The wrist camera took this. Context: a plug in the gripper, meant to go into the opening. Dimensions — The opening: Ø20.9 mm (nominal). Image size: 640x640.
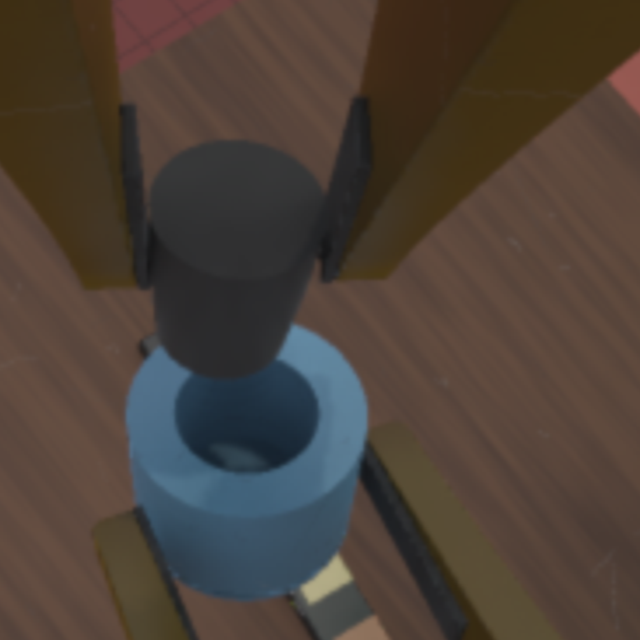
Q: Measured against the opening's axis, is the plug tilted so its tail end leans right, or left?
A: Right

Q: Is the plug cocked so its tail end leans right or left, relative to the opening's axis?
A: Right

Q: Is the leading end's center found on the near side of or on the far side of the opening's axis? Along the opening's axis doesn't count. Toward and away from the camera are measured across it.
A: Far side

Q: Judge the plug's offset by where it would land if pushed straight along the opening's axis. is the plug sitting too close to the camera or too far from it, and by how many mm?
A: too far from the camera, 3.9 mm
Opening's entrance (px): x=246, y=411
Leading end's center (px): x=221, y=324
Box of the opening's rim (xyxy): [174, 353, 319, 473]
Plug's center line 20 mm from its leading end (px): x=235, y=226
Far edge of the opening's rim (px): x=247, y=352
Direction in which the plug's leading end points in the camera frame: [-0.07, 0.49, 0.87]
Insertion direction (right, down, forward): [0.01, 0.52, 0.86]
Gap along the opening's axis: 15.1 mm
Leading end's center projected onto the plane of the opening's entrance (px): x=220, y=388
